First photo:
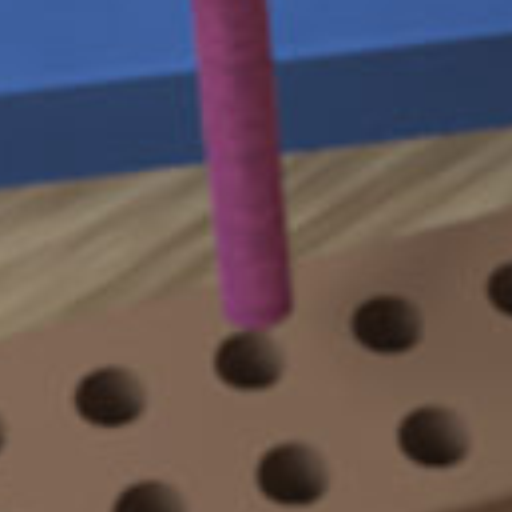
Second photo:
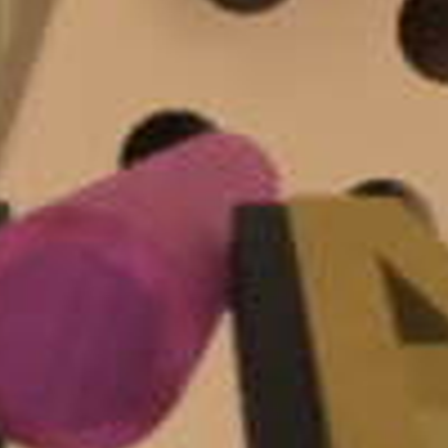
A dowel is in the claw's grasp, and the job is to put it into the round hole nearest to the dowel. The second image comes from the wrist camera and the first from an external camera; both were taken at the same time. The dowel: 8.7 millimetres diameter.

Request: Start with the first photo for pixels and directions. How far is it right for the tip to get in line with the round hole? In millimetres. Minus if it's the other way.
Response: -1.2
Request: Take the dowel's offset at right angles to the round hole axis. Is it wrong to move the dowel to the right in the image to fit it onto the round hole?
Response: Yes
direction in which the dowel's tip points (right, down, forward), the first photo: [0.08, 0.84, 0.54]
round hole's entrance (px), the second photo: (175, 167)
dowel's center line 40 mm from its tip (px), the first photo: (232, 31)
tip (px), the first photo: (258, 315)
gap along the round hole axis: 11.0 mm
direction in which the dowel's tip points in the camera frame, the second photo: [0.16, 0.10, 0.98]
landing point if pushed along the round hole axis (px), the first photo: (261, 370)
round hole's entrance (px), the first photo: (251, 360)
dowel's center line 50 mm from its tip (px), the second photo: (154, 254)
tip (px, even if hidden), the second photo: (223, 189)
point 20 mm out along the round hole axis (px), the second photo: (215, 213)
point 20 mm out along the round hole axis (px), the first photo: (246, 256)
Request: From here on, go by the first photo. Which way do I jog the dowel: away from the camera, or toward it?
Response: away
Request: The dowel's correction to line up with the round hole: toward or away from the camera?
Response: Away
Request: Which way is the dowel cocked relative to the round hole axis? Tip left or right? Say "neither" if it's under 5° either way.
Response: neither
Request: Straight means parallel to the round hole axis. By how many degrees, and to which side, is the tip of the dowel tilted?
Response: 2° to the right
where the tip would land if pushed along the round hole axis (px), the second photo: (200, 166)
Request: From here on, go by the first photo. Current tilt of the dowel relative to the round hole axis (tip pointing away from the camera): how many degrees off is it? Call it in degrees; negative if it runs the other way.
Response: -14
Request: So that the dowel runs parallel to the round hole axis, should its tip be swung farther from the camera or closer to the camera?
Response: farther
